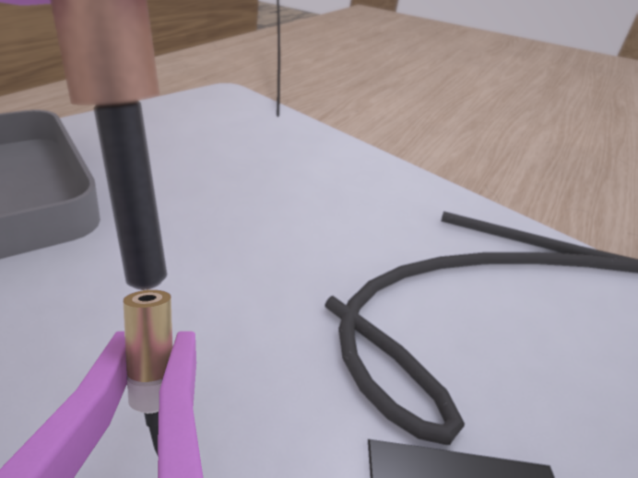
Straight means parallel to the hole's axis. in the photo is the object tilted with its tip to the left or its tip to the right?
right
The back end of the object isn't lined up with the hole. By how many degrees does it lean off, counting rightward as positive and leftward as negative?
-6°
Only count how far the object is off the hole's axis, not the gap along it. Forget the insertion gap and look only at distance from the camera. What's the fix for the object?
Move it away from the camera.
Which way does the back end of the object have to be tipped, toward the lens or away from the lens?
Away from the lens
